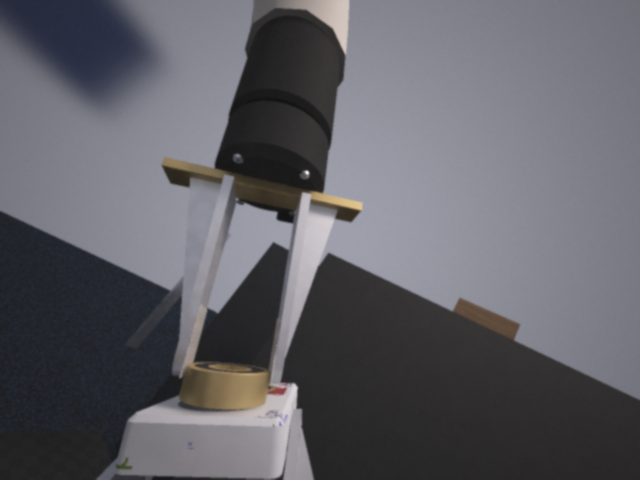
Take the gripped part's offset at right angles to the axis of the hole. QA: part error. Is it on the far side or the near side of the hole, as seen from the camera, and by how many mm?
Near side, 3.2 mm
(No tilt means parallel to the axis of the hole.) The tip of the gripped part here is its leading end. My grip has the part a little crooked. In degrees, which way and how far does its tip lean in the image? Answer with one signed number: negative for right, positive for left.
4°
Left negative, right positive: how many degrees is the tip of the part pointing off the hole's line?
-4°
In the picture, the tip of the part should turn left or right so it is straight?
right
